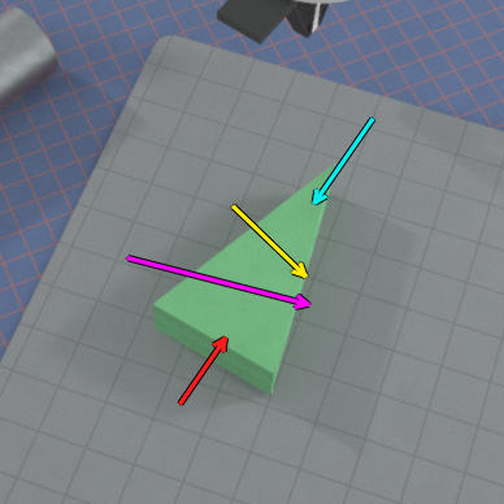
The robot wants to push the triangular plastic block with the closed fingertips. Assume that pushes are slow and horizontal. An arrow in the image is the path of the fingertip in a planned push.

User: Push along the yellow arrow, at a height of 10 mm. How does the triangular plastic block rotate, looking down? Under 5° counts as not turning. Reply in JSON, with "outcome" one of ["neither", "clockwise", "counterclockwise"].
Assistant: {"outcome": "clockwise"}
